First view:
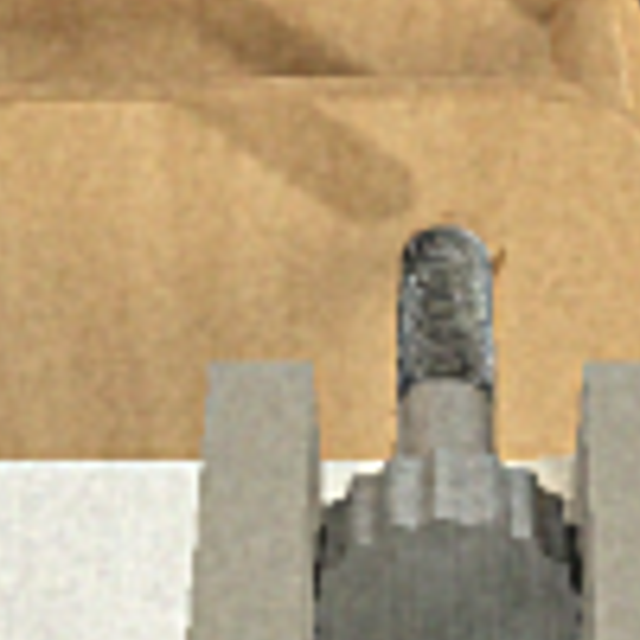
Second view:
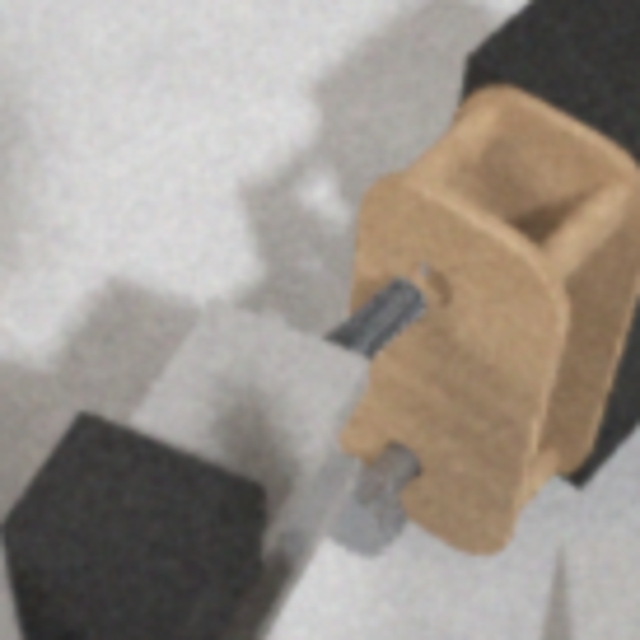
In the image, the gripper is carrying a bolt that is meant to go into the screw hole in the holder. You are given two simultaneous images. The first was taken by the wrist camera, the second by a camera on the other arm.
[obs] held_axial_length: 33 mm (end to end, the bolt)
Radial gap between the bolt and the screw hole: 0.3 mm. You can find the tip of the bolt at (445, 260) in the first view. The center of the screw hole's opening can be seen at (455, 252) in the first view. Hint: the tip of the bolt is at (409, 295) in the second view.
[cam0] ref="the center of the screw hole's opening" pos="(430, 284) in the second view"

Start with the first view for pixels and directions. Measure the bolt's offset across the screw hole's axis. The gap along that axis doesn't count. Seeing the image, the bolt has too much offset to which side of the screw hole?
The left
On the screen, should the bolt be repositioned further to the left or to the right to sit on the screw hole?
It should be repositioned further to the right.
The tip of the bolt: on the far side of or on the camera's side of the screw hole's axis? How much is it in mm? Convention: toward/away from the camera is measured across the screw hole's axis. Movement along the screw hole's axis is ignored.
1 mm to the camera's side
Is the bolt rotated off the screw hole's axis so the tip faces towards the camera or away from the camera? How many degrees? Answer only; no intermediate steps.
2° away
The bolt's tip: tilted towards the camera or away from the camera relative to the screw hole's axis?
Away
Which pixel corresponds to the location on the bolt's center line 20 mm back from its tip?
(446, 457)
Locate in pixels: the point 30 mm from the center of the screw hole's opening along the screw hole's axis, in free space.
(456, 576)
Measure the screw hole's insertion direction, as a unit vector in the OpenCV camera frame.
[0.00, -0.66, 0.75]
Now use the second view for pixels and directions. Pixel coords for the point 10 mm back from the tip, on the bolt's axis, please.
(358, 339)
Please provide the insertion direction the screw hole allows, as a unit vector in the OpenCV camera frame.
[0.63, -0.65, 0.42]
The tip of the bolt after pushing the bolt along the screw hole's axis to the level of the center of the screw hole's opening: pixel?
(422, 283)
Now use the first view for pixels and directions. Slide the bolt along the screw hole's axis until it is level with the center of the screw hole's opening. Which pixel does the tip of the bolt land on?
(445, 236)
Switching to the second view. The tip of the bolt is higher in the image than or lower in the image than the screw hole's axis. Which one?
Higher
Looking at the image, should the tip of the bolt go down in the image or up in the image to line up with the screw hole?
Down
